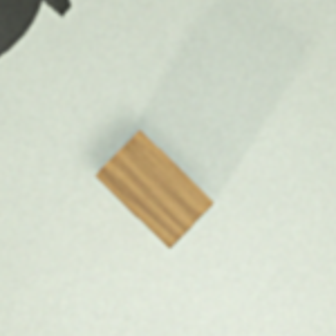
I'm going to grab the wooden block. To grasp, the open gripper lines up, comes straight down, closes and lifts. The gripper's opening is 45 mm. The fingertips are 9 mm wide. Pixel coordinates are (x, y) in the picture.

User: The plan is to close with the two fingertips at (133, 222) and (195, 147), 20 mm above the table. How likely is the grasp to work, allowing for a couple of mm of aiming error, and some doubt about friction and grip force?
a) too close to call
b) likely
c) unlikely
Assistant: b
